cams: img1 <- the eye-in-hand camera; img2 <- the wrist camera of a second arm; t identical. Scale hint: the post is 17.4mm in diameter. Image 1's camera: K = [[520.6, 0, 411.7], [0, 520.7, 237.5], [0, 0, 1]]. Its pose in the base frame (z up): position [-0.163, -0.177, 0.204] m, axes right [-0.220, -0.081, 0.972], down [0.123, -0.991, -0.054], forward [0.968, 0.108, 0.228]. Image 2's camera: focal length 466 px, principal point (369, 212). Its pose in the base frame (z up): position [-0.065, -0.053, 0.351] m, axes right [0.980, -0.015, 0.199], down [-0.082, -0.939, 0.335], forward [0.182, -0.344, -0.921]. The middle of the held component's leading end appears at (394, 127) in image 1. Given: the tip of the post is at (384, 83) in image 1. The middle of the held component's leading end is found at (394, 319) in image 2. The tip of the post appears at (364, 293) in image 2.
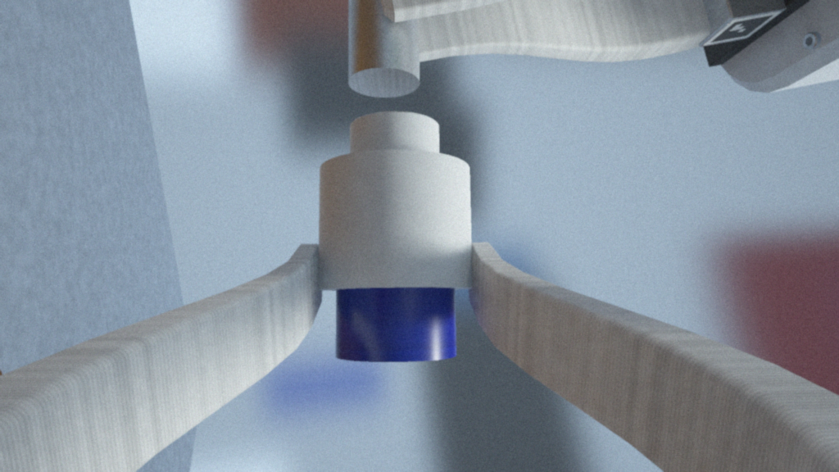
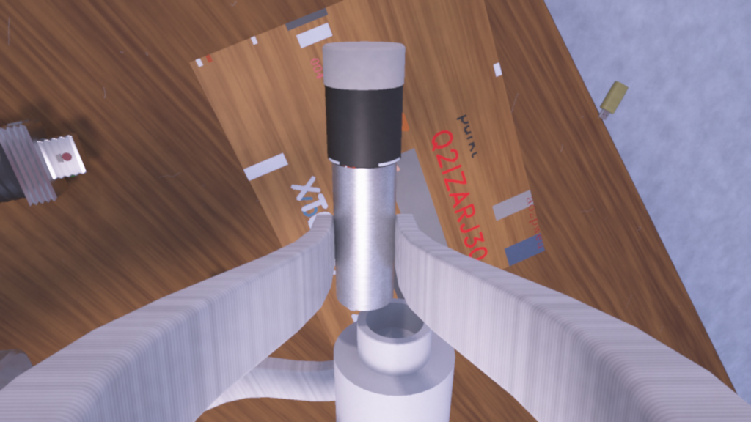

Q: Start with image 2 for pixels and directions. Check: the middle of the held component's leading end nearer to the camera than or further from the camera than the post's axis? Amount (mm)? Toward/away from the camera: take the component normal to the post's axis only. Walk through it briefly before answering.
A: Image 2: leading end at (394, 319), post at (364, 293)
Image 1: leading end at (394, 127), post at (384, 83)
Let g be the gap along the axis, d the offset away from image 2's camera, and s the offset to the right in image 2
s ≈ 9.2 mm
In image 2 it looks 7.9 mm out along the axis: 0.83 g - 0.56 d + 0.02 s = 7.9
In image 1 it looks 2.7 mm across the axis (right is positive): -1.0 d + 0.06 s = 2.7
Solving: g = 7.8 mm, d = -2.1 mm
Answer: Nearer, 2.1 mm
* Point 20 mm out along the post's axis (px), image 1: (384, 163)
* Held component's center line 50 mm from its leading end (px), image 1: (395, 321)
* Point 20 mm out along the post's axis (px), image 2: (365, 345)
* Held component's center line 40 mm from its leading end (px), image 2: (392, 415)
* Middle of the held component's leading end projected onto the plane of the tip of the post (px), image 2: (395, 298)
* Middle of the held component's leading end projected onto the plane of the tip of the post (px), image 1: (394, 98)
